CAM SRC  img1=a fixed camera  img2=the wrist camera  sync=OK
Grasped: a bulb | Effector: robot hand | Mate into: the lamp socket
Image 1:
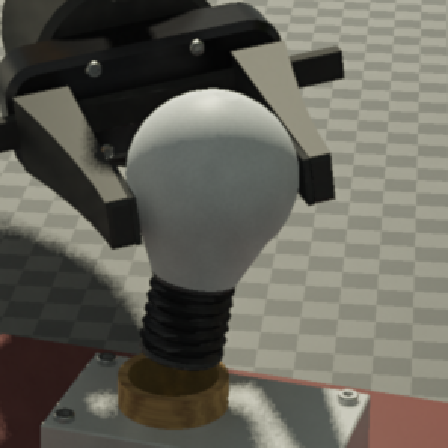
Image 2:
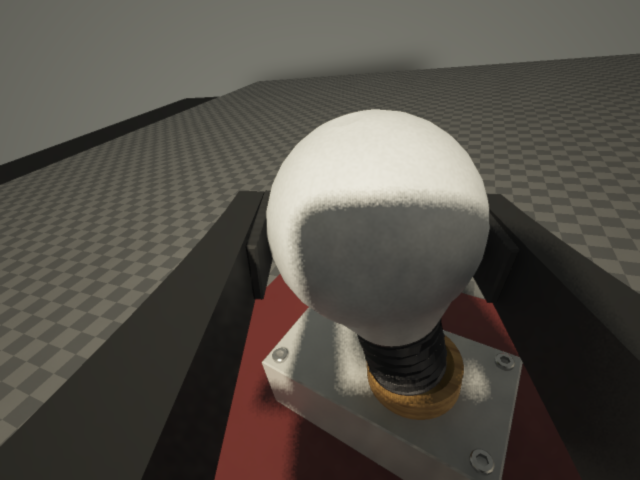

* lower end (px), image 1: (180, 352)
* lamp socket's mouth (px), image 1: (173, 374)
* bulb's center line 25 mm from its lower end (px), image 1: (194, 275)
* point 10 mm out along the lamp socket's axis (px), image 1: (173, 344)
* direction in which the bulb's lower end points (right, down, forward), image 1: [-0.15, 0.95, 0.28]
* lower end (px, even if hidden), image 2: (406, 360)
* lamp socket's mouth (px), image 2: (413, 358)
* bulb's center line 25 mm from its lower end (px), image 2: (394, 310)
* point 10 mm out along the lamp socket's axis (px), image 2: (414, 340)
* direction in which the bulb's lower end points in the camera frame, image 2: [0.29, 0.79, 0.54]
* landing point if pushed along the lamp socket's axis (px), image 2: (406, 369)
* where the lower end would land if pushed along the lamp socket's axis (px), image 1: (180, 367)

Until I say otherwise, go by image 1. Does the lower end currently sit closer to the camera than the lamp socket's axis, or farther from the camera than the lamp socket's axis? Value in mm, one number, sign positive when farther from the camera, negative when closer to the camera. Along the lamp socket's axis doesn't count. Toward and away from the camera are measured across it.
4.5

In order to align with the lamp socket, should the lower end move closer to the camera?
yes

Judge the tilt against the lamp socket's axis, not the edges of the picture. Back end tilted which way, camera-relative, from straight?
Away from the camera.

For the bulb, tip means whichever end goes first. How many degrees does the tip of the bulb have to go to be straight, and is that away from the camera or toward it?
3°, away from the camera

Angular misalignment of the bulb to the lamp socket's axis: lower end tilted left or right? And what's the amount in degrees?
9° left

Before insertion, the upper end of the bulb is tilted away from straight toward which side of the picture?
Right

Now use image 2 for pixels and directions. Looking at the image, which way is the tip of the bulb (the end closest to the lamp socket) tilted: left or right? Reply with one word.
right

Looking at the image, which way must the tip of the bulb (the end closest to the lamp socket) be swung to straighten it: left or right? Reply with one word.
left
